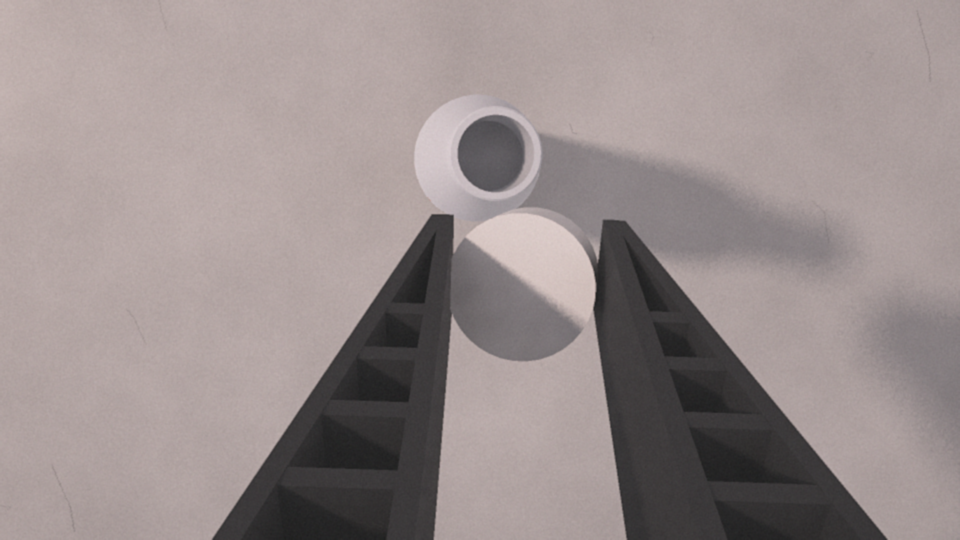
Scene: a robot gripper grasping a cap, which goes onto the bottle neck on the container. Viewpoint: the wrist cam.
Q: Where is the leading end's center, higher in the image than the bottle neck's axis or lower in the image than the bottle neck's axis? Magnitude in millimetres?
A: 16.4 mm lower
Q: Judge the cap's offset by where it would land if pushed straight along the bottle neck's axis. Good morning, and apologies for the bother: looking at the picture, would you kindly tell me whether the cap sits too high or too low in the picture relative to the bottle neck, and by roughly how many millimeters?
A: Too low, by 16.4 mm
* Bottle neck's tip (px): (495, 153)
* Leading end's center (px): (531, 274)
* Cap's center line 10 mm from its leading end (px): (521, 285)
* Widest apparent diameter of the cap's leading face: 134 px
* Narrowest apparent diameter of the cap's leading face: 131 px
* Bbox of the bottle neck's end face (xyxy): [448, 106, 542, 200]
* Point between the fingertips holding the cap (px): (525, 262)
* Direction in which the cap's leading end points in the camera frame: [0.18, -0.13, 0.98]
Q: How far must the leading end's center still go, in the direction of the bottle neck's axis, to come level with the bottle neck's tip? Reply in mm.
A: Can't tell exactly when looking along the axis: probably 17 to 31 mm. A side view would settle it.
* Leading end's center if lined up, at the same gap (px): (508, 150)
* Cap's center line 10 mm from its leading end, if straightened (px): (542, 284)
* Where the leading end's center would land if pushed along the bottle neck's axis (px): (515, 259)
